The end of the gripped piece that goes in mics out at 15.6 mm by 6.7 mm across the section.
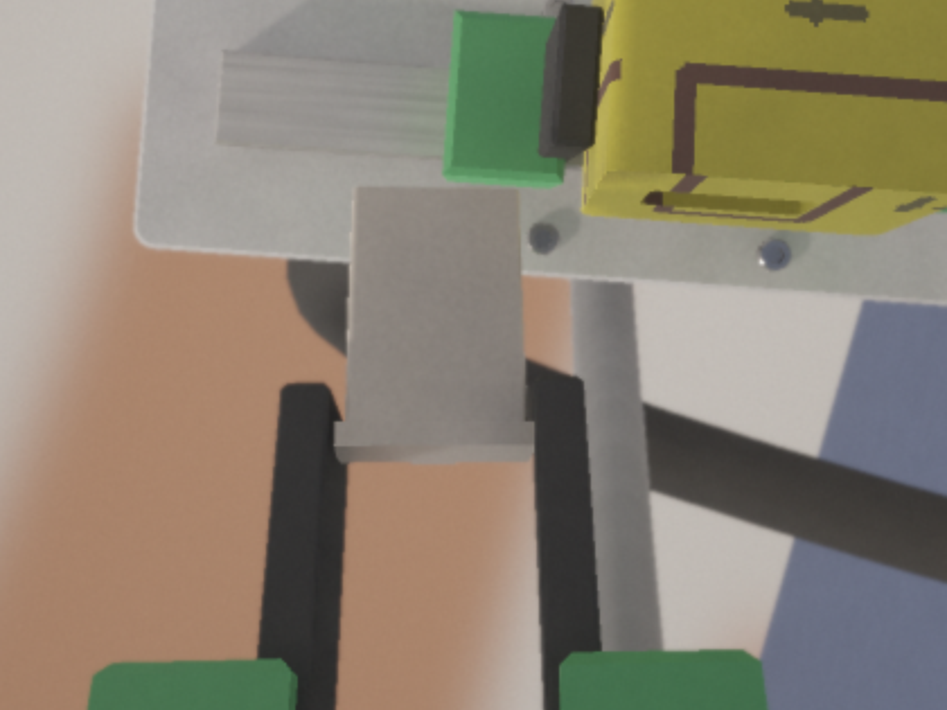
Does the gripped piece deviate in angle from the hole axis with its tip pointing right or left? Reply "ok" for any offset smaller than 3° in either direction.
Left
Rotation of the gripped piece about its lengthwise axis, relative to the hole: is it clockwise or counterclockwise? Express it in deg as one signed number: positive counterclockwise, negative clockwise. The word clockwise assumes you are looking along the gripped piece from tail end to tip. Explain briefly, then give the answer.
Across its tip, its midline runs from [353, 198] to [516, 201]
Matched to the hole, that would run from [353, 200] to [516, 199]
So it's rolled about 3° clockwise
=> -3
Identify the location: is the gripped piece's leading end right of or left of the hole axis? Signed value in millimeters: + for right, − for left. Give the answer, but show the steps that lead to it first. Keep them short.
Tip at [435, 200], hole at [727, 203]
Gap along the axis ≈ 1.8 mm
Pushed straight in, it lands at [436, 182]
Its miss has a component of 291.2 px left
Scale that way ≈ 10.41 px/mm
Offset = 291.2 / 10.41 = 28.0 mm
=> -28.0
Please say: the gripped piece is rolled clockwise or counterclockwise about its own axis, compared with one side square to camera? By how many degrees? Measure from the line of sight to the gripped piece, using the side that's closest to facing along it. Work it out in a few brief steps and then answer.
Across its tip, its midline runs from [353, 198] to [516, 201]
Square to the camera, that would run from [353, 200] to [516, 200]
So it's rolled about 2° clockwise
=> 2° clockwise
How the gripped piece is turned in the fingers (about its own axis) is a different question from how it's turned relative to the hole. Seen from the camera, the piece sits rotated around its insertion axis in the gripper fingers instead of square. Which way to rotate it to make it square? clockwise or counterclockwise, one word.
counterclockwise
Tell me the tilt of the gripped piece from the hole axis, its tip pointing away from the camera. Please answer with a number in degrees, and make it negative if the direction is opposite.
13
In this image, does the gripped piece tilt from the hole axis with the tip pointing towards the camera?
No
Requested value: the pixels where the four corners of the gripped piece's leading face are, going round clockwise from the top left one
[352, 184], [519, 186], [512, 215], [354, 212]
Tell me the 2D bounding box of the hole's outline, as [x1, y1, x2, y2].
[638, 190, 821, 215]
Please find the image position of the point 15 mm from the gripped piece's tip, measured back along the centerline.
[435, 351]
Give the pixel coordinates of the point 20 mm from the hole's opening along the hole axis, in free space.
[721, 414]
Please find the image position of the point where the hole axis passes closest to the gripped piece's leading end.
[726, 221]
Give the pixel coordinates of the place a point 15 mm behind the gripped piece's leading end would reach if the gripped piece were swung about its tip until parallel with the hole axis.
[422, 357]
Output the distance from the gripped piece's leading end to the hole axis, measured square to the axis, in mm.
28.1
